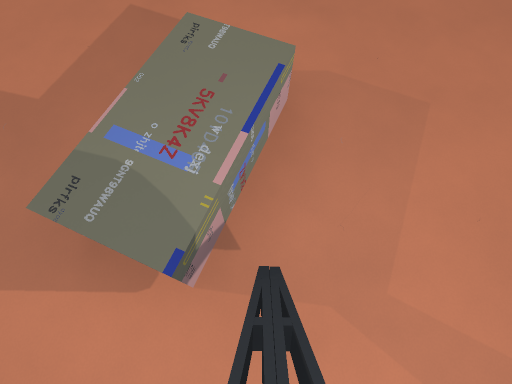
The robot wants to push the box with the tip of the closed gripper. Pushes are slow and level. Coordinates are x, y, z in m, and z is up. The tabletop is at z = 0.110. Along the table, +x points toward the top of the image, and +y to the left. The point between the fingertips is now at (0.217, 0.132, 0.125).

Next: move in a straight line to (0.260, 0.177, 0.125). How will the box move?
It slides, and turns clockwise by about 20° (seen from above).
